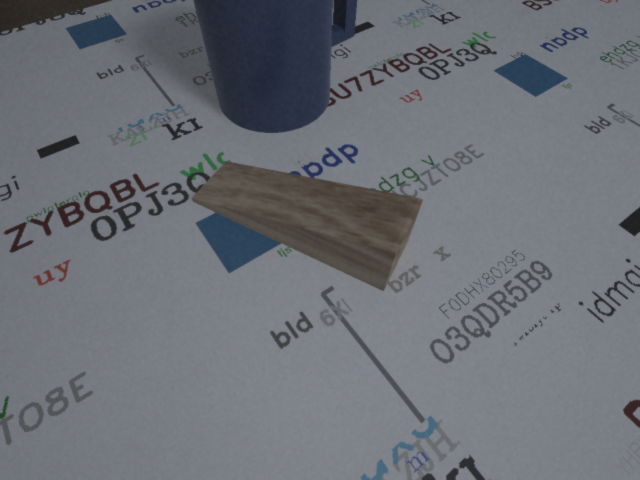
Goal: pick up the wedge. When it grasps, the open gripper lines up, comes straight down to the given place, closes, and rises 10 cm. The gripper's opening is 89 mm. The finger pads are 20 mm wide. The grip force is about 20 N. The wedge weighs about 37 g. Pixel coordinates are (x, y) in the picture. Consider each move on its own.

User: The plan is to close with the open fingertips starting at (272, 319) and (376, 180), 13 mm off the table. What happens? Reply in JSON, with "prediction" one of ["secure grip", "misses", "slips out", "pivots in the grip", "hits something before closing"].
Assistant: {"prediction": "secure grip"}

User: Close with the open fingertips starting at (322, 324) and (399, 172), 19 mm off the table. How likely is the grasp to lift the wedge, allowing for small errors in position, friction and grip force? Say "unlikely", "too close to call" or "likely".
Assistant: likely

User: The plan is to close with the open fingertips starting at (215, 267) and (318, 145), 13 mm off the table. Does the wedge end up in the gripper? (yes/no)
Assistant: yes

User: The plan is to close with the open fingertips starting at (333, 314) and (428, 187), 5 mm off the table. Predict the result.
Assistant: It's held firmly, and lifts cleanly.

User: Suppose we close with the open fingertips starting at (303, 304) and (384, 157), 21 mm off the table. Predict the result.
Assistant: It's held firmly, and lifts cleanly.

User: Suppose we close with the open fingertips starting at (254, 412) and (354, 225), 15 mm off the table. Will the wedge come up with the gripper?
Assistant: No.
